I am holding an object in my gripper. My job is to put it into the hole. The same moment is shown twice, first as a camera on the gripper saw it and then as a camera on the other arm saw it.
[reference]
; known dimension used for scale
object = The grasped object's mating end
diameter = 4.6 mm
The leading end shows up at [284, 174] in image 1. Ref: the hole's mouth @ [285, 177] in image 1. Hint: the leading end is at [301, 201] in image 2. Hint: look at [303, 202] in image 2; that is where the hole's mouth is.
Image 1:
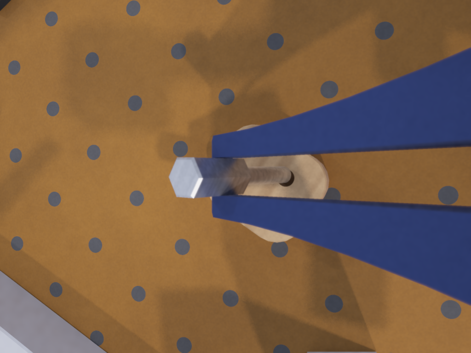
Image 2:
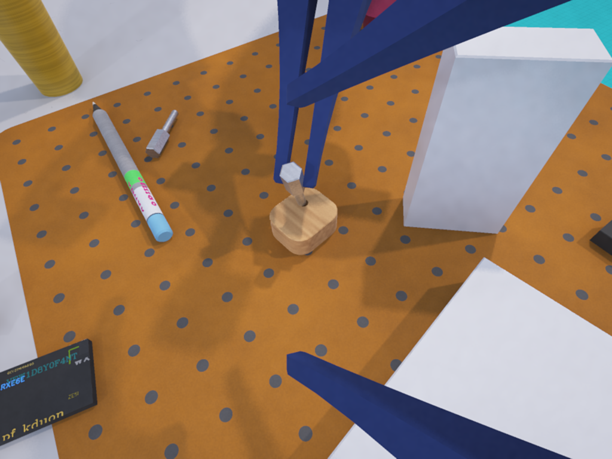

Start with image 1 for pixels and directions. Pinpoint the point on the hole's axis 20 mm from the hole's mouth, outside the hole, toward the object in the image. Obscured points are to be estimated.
[273, 178]
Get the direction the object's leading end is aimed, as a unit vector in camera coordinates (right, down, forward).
[0.60, -0.02, 0.80]
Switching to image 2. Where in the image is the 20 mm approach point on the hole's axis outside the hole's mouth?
[301, 176]
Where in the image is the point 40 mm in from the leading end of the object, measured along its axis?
[290, 172]
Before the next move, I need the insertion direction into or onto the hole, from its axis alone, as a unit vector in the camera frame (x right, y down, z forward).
[0.04, 0.58, 0.82]
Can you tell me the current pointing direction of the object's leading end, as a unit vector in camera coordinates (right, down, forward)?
[0.10, 0.23, 0.97]
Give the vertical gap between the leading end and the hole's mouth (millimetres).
1.0 mm
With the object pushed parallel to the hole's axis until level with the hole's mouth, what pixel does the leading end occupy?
[301, 203]
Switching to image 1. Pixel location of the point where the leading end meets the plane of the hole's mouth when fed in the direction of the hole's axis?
[284, 174]
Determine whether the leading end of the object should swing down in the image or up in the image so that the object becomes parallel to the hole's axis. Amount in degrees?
Down, 1.1°
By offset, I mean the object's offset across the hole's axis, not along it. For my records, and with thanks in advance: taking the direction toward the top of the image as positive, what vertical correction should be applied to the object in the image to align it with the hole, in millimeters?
-0.9 mm
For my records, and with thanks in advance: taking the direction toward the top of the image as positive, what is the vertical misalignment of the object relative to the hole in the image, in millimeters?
+0.9 mm
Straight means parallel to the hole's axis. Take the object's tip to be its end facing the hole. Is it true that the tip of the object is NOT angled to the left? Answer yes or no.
yes
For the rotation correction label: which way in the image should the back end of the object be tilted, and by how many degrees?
Right, 22.0°
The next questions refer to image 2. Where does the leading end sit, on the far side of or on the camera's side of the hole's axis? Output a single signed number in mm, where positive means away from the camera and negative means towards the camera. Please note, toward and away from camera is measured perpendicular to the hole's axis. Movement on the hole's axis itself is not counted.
-0.1
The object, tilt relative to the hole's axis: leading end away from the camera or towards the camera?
Away
